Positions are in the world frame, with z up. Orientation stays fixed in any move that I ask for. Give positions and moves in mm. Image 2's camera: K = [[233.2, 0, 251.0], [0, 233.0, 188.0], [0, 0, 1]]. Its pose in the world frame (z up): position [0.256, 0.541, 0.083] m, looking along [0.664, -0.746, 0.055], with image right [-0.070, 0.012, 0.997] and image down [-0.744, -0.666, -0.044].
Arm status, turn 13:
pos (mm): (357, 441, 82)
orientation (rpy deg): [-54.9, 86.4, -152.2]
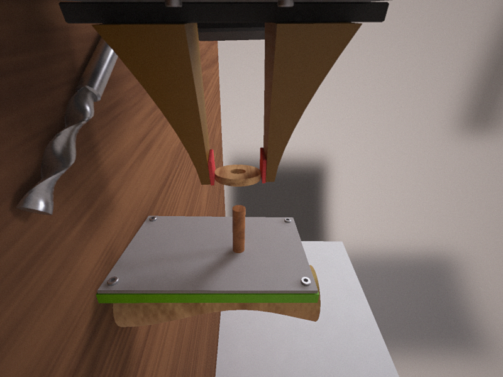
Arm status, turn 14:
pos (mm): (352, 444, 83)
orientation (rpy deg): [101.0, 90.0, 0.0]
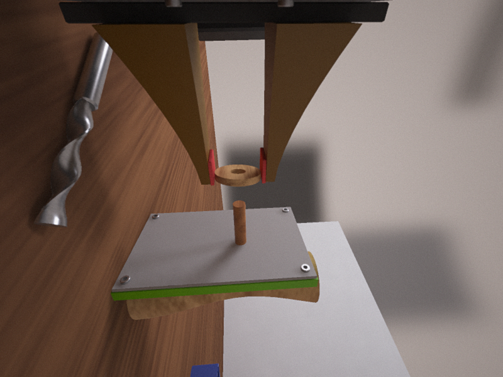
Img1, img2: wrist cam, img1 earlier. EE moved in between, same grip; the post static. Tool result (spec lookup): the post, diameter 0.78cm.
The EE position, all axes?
(352, 444, 83)
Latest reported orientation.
[101.0, 90.0, 0.0]
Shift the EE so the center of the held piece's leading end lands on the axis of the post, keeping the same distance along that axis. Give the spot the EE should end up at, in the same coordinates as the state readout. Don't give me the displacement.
(352, 444, 83)
